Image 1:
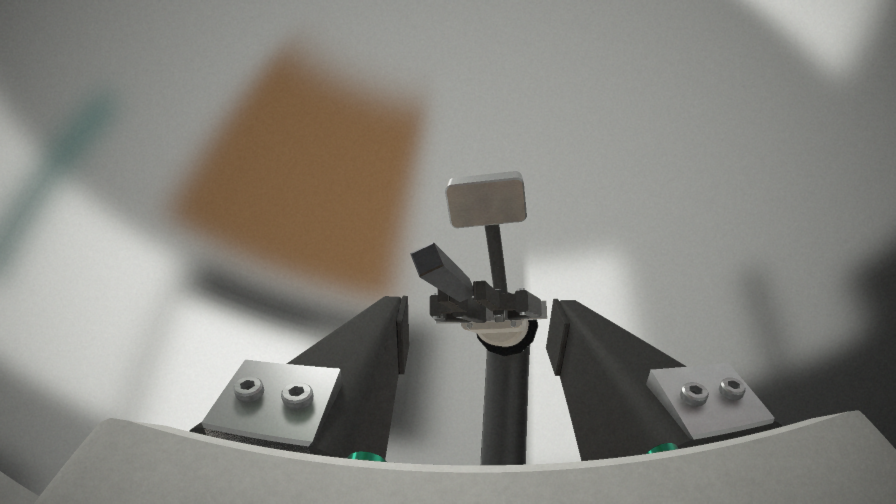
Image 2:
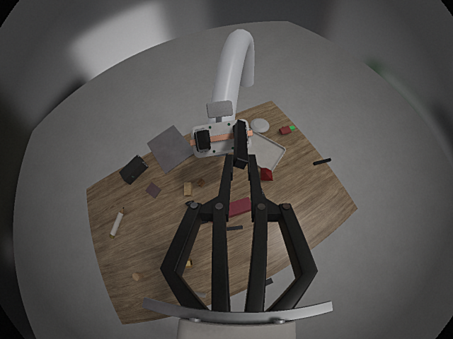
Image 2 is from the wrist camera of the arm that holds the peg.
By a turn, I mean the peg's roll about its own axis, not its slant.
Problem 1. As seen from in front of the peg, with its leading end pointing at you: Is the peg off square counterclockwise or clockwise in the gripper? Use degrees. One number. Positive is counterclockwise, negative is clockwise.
22
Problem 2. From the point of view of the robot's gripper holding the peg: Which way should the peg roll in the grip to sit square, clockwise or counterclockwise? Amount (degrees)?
Counterclockwise, 22 degrees
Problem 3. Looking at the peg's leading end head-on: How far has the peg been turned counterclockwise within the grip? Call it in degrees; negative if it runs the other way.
22
